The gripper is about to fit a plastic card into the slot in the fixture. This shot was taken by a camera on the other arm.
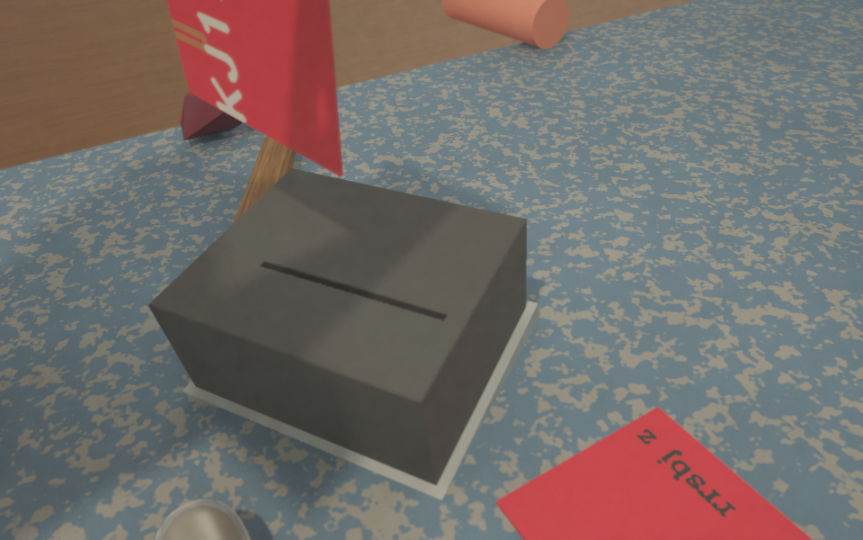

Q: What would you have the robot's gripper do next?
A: Tilt the plastic card's tail end 7 degrees to the left, pivoting on its tip. Roll it 15 degrees anticlockwise, as seen from its tail end. Shift the plastic card 9.4 mm to the right and 13.9 mm nearer to the camera. Then push it straight in.
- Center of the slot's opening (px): [347, 288]
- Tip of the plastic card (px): [259, 130]
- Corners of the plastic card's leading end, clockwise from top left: [192, 95], [196, 93], [338, 173], [335, 174]
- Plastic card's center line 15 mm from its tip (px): [248, 65]
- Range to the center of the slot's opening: 16.1 cm
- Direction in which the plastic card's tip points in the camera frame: [-0.02, 0.75, 0.67]
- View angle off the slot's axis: 47 degrees
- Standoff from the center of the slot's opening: 40.8 mm
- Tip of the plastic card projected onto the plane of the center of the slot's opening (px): [302, 264]
